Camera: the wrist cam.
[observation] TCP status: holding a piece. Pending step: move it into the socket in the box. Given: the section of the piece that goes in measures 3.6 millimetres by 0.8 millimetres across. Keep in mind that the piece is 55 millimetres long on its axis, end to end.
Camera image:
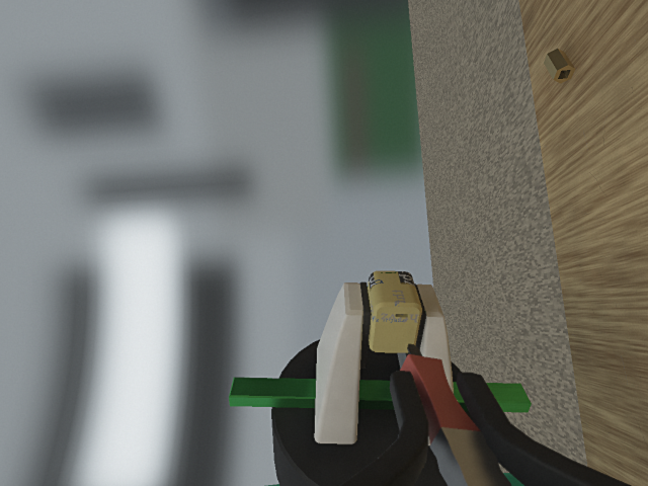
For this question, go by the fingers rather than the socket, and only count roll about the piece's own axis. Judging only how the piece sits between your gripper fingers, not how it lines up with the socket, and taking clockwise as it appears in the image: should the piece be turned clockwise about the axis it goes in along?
No

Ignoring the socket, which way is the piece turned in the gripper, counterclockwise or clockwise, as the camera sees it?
It's turned clockwise in the gripper.

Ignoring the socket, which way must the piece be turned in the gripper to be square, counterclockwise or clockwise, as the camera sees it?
It must be turned counterclockwise in the gripper.

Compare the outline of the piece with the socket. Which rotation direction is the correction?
Counterclockwise

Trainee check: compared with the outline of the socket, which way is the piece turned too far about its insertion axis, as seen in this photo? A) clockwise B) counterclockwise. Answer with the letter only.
A

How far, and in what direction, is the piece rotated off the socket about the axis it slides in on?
16 degrees clockwise

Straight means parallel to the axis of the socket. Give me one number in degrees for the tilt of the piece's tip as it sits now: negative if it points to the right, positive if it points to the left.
+9°

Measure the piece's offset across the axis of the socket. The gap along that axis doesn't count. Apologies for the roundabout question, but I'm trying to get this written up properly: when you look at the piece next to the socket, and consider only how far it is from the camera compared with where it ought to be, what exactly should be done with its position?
Move it closer to the camera

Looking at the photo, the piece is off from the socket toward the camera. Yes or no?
No

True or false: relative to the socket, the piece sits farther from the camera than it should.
True

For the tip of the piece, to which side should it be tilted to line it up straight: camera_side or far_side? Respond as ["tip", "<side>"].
["tip", "camera_side"]

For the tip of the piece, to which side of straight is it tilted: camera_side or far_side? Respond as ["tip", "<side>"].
["tip", "far_side"]
